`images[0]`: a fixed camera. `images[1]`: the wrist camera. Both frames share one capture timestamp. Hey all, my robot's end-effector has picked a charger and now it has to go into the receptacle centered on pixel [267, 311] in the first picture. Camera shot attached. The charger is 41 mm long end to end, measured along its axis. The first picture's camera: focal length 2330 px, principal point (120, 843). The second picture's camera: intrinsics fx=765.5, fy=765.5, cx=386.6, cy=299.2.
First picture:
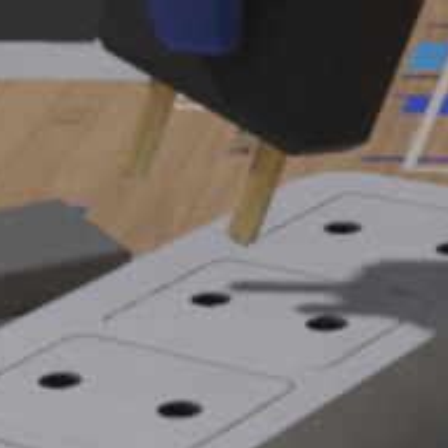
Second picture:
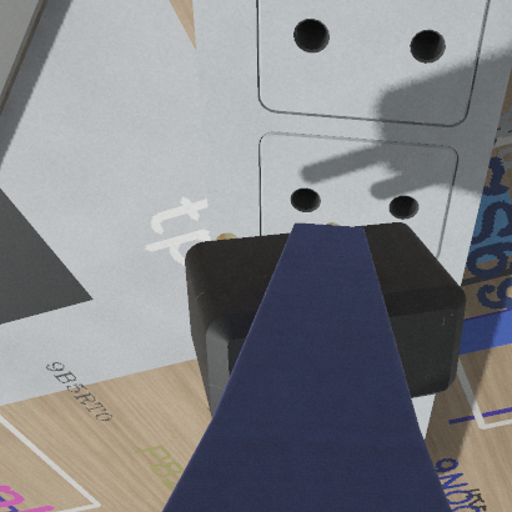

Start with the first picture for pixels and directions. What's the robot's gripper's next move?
Tilt the charger's back end 22.2° left, pivoting on its tip. Move the charger 10.6 mm right and 8.3 mm toward the camera. Then guide it straight in.
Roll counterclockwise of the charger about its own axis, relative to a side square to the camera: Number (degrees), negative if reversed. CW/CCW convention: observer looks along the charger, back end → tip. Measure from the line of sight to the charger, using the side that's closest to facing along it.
-29.8
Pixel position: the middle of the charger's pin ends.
(185, 207)
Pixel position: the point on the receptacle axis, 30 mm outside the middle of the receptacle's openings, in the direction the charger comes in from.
(262, 86)
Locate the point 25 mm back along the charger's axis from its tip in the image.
(251, 28)
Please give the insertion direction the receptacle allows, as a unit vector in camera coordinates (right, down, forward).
[0.06, 0.83, 0.55]
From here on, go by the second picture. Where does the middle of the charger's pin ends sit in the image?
(279, 237)
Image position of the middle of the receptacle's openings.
(354, 204)
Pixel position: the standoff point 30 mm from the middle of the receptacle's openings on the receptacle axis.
(352, 314)
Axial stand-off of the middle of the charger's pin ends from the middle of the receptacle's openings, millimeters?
12.0 mm
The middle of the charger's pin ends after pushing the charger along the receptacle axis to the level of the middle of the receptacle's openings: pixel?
(284, 196)
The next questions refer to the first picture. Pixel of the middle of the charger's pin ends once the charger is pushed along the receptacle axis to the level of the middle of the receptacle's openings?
(189, 293)
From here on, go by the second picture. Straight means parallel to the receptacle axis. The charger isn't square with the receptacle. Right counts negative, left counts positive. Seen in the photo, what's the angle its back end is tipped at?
-17.4°
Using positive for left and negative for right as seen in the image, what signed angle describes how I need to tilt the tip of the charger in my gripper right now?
-17.4°
